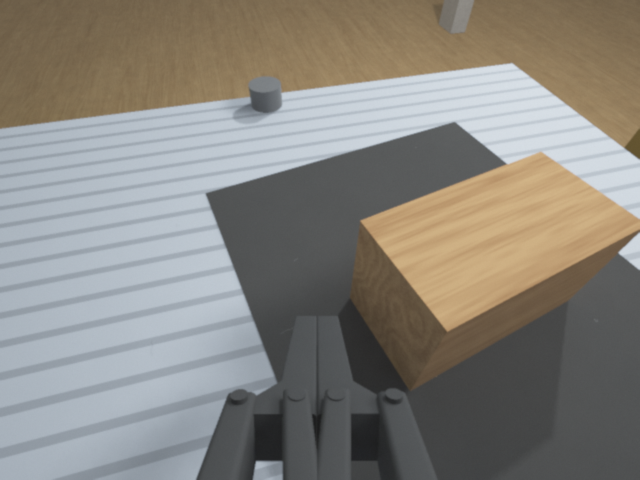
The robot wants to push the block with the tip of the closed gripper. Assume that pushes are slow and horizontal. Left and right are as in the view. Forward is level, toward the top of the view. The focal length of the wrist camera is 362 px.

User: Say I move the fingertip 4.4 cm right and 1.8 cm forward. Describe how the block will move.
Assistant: It slides along with almost no turn.
